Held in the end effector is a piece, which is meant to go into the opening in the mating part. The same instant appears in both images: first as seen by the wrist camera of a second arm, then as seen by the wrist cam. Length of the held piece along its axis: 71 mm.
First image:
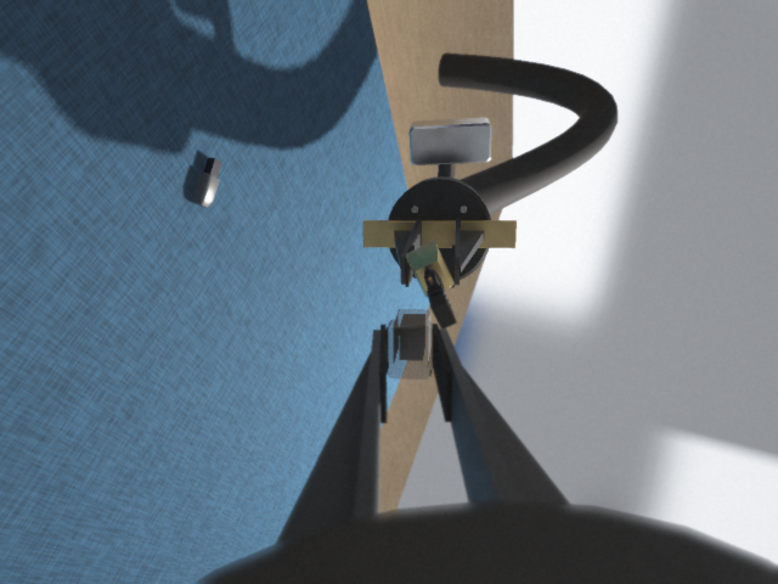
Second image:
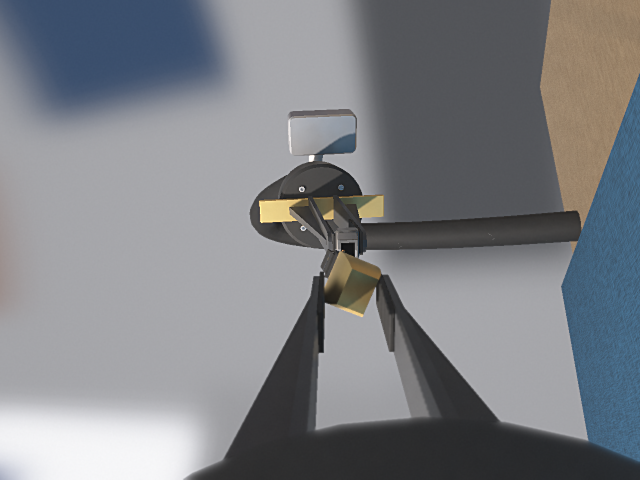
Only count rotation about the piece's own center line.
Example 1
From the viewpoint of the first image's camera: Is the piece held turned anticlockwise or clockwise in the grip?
anticlockwise

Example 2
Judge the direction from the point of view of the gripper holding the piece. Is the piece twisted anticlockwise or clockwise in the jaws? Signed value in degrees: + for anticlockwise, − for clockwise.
-25
